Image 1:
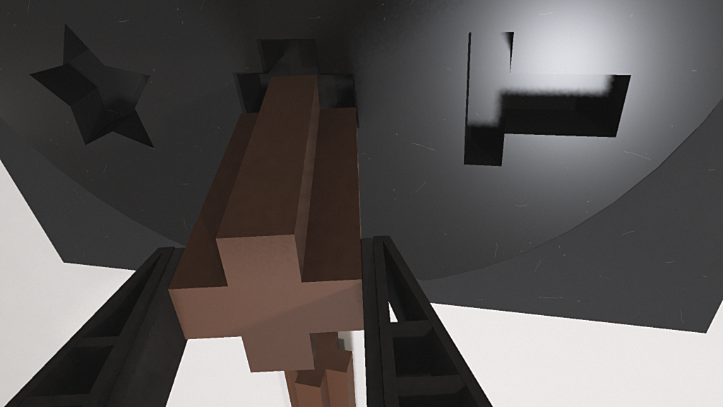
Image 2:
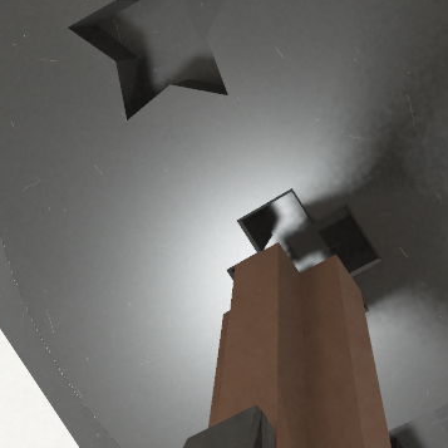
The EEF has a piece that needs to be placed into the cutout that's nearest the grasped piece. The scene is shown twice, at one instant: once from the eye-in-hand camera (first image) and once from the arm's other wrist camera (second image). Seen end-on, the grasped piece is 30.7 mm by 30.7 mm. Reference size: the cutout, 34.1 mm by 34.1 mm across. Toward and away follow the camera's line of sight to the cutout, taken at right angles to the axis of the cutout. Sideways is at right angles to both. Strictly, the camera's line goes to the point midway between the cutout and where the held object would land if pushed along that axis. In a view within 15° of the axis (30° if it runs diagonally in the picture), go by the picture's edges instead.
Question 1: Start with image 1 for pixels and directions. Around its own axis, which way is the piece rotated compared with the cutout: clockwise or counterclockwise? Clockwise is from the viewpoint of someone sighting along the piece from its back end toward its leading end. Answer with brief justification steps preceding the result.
Across its leading end, its midline runs from (244, 133) to (356, 127)
Matched to the cutout, that would run from (245, 135) to (356, 125)
So it's rolled about 2° clockwise
Answer: Clockwise

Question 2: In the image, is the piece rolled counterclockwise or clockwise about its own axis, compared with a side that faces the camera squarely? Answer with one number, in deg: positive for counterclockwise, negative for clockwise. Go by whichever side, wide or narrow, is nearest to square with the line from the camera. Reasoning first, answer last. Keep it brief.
Across its leading end, its midline runs from (244, 133) to (356, 127)
Square to the camera, that would run from (244, 119) to (355, 140)
So it's rolled about 15° counterclockwise
Answer: 15

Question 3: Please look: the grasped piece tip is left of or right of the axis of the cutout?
Right

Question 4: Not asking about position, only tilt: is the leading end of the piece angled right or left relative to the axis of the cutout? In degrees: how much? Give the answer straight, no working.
Left, 9 degrees

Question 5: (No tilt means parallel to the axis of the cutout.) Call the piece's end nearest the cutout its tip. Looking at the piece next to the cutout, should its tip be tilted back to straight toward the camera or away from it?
Its tip should be tilted back toward the camera.
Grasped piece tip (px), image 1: (300, 130)
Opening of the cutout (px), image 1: (296, 100)
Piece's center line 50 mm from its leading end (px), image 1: (281, 244)
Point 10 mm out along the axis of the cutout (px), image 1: (284, 117)
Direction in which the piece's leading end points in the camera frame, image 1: [-0.02, -0.56, 0.83]
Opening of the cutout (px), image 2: (302, 265)
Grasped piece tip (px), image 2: (291, 302)
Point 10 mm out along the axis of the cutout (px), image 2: (295, 280)
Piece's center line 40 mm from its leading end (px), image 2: (294, 430)
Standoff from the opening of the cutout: 10.3 mm
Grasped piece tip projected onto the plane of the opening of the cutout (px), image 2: (298, 285)
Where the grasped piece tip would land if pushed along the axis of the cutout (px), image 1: (311, 112)

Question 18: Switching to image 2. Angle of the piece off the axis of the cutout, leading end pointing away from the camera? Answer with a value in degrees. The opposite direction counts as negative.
-6

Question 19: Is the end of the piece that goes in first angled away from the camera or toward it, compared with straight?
toward
